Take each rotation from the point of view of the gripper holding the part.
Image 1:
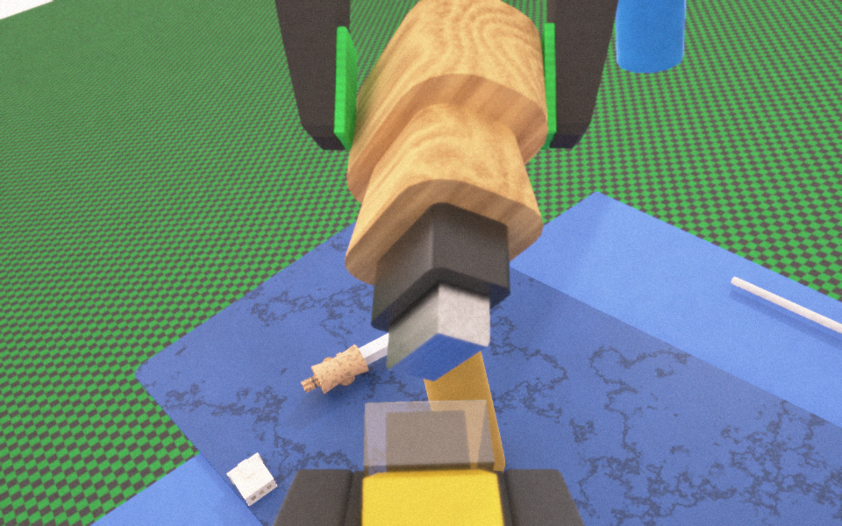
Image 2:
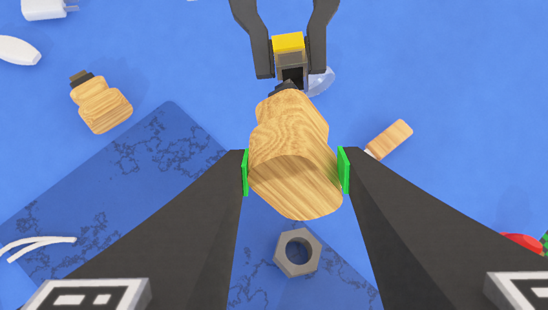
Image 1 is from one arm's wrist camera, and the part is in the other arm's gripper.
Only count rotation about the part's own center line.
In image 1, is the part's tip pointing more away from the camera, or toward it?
toward
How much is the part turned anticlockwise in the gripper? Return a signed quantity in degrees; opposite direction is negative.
32
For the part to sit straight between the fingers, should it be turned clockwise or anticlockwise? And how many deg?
32 degrees clockwise
